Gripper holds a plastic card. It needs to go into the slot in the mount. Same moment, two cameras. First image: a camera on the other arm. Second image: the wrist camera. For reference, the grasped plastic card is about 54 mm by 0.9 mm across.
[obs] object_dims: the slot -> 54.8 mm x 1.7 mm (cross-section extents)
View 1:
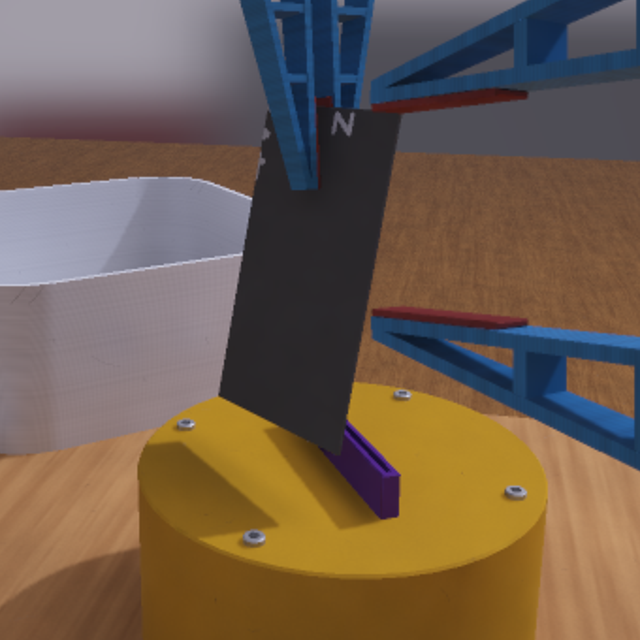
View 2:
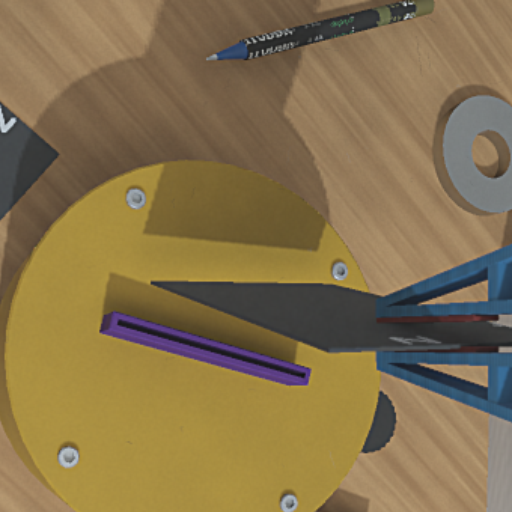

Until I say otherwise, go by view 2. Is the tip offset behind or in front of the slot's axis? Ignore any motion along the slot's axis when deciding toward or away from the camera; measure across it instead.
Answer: behind

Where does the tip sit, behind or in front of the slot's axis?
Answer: behind

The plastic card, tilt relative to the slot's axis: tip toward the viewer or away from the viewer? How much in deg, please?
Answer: toward, 1°

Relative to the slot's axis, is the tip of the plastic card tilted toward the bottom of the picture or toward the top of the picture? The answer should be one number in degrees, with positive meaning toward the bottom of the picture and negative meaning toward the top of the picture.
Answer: -15

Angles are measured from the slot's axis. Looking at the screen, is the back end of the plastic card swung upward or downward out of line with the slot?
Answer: downward

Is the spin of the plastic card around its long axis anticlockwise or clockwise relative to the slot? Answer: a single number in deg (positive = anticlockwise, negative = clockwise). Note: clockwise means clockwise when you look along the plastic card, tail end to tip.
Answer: +16

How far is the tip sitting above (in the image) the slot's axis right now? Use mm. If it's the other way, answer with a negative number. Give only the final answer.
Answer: +16

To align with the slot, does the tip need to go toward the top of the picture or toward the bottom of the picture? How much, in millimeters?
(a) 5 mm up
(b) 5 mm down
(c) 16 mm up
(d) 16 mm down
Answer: d
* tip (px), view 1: [274, 423]
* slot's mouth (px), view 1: [344, 425]
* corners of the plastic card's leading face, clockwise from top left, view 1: [220, 397], [223, 397], [336, 454], [333, 454]
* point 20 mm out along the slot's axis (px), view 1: [346, 357]
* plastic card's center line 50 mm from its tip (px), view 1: [306, 241]
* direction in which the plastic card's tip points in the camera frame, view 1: [-0.17, 0.98, 0.06]
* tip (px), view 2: [245, 283]
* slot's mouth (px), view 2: [216, 350]
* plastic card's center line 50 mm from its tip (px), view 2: [347, 313]
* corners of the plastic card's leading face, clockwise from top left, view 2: [155, 280], [326, 283], [325, 286], [155, 284]
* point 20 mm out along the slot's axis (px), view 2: [244, 346]
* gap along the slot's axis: 2 mm
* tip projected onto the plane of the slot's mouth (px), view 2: [243, 284]
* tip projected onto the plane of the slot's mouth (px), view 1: [274, 430]
